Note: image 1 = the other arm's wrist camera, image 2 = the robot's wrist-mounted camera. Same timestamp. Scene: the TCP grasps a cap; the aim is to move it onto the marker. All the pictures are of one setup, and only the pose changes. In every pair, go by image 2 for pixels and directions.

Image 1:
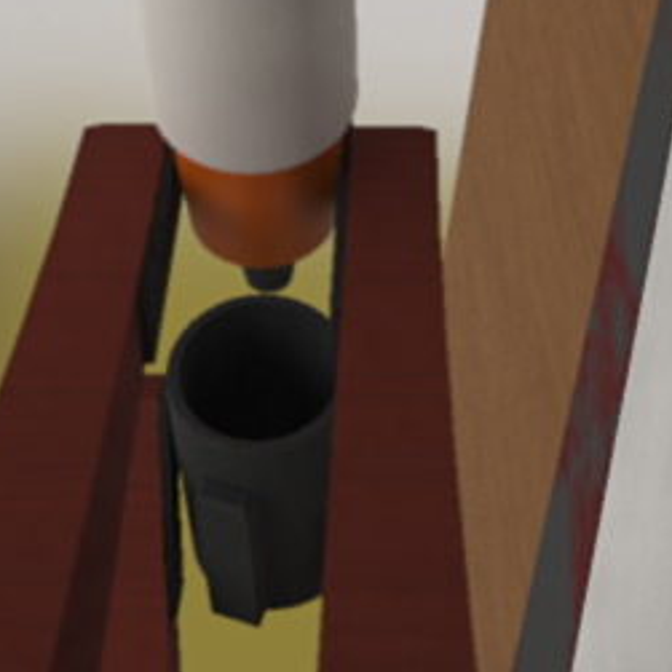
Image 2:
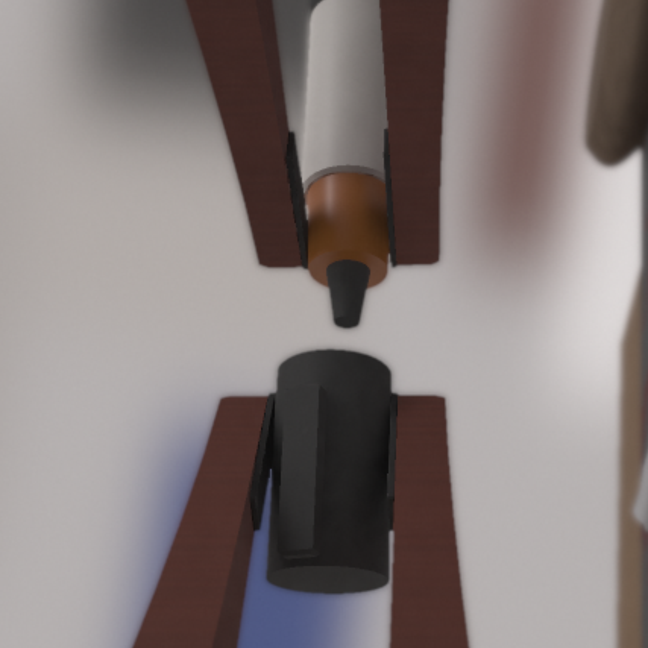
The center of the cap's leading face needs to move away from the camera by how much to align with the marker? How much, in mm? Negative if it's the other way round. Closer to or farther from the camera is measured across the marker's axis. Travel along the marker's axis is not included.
3.0
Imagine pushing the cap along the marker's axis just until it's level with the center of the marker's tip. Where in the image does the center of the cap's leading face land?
x=336, y=312
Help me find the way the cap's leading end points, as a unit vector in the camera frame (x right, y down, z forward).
[0.01, -0.92, 0.38]

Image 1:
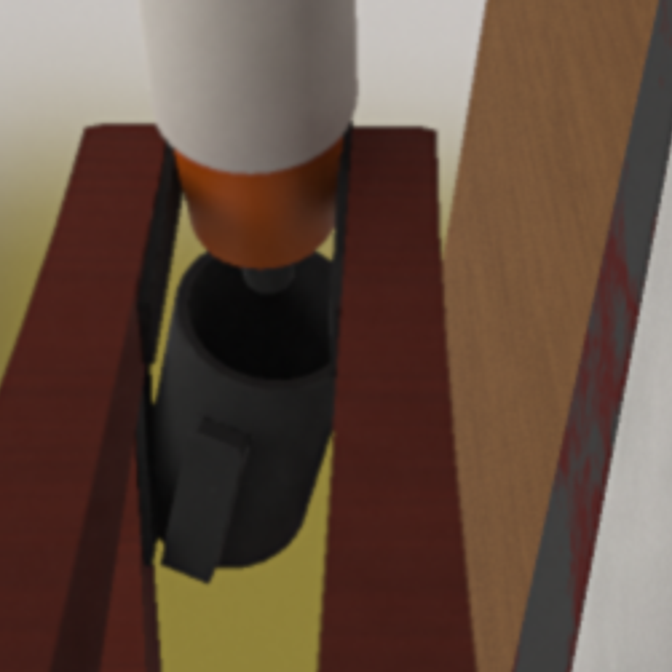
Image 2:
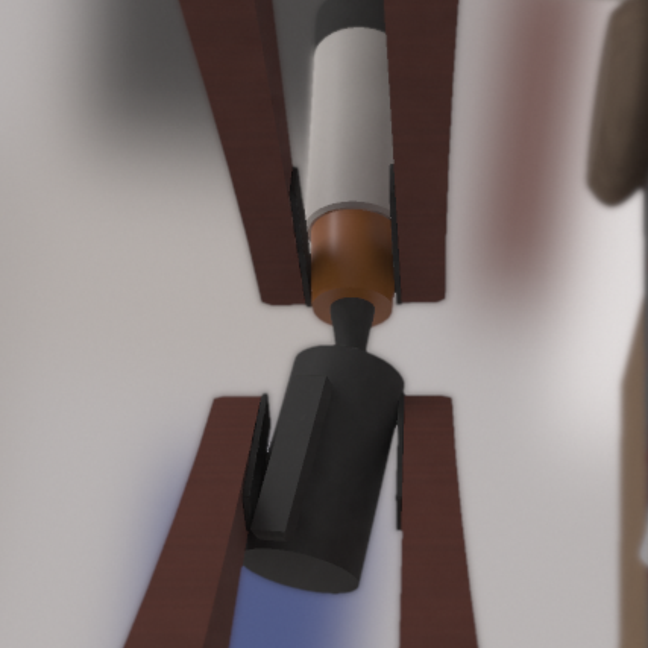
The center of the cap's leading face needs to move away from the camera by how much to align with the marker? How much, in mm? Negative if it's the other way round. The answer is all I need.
1.7
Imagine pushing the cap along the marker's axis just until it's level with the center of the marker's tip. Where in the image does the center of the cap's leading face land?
x=350, y=355
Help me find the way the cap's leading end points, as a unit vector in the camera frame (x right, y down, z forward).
[0.21, -0.88, 0.44]

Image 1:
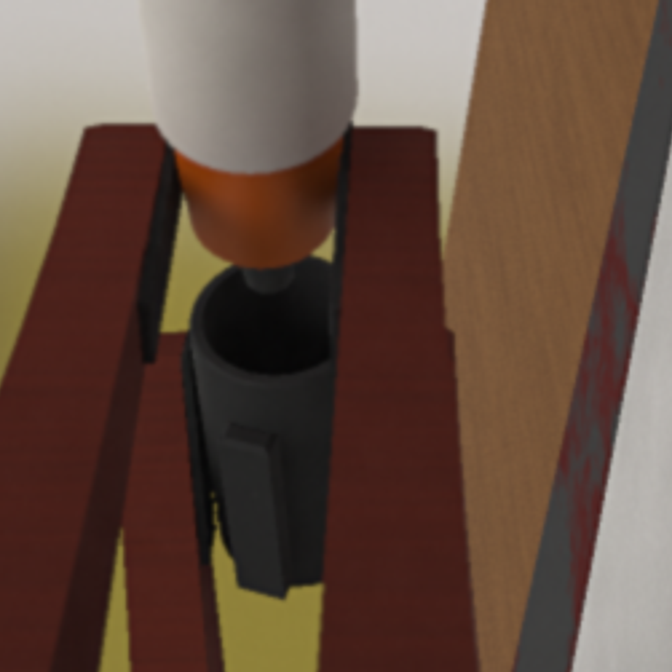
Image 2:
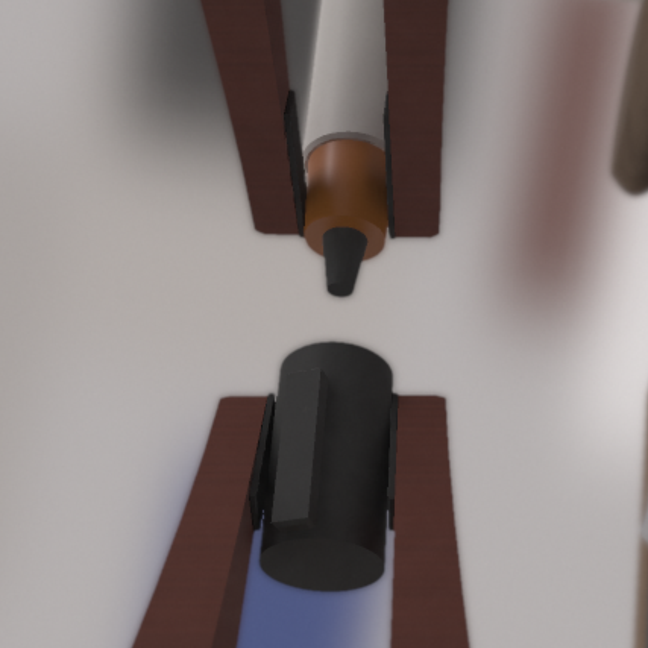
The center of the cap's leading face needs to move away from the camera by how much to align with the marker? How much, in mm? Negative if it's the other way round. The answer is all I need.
-3.8
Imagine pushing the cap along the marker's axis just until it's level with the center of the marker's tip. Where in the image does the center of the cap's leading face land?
x=343, y=305
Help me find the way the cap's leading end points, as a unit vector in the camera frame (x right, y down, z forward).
[0.04, -0.84, 0.55]

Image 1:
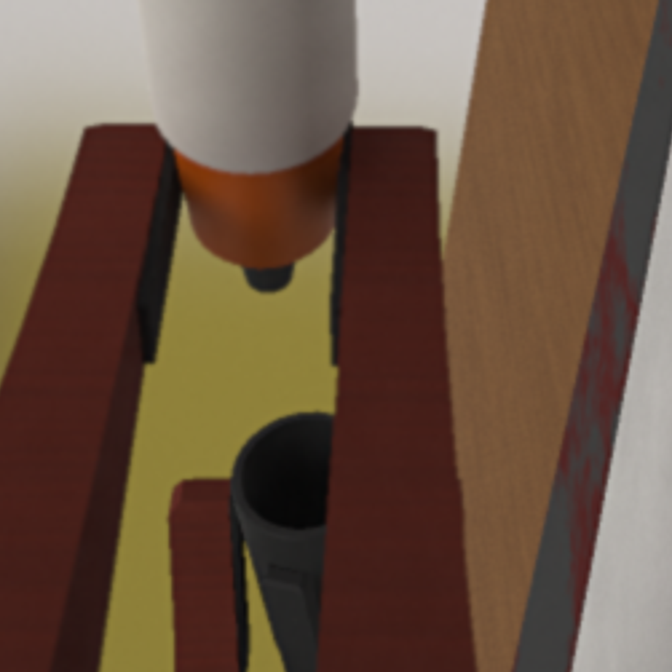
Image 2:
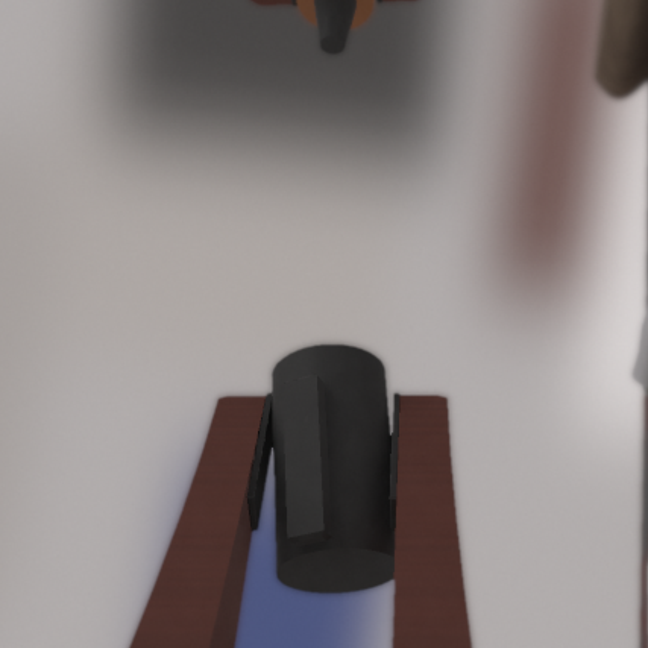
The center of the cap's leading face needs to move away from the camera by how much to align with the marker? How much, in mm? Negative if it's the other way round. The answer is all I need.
-11.1
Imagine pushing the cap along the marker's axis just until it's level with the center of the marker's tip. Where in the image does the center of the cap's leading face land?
x=345, y=97
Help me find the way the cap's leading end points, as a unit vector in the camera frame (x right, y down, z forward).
[-0.07, -0.87, 0.49]
